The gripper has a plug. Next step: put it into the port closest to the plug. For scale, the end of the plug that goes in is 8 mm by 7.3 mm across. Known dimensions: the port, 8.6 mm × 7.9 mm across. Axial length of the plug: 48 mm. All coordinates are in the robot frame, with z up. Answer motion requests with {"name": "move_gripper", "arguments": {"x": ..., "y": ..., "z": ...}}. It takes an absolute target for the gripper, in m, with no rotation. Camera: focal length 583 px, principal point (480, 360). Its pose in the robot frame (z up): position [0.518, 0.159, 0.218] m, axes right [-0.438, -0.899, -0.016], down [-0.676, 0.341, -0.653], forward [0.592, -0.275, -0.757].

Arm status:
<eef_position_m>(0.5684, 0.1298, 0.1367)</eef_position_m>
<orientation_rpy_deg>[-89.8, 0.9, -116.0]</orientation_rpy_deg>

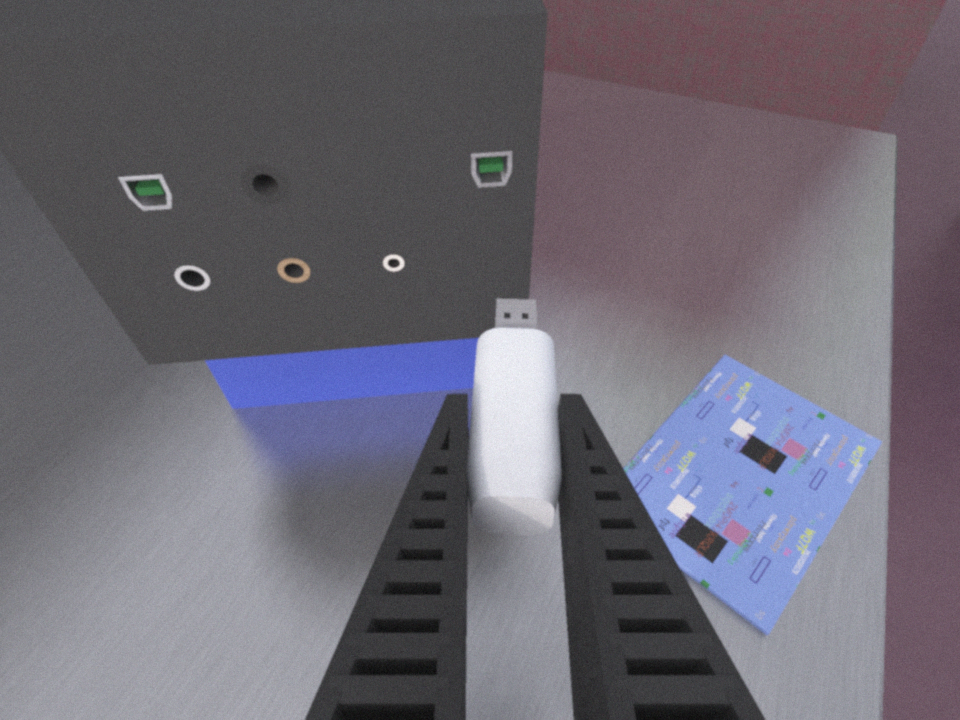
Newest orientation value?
[-89.8, 0.9, -116.0]

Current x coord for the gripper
0.5684 m

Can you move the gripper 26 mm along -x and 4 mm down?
{"name": "move_gripper", "arguments": {"x": 0.5424, "y": 0.1298, "z": 0.1327}}
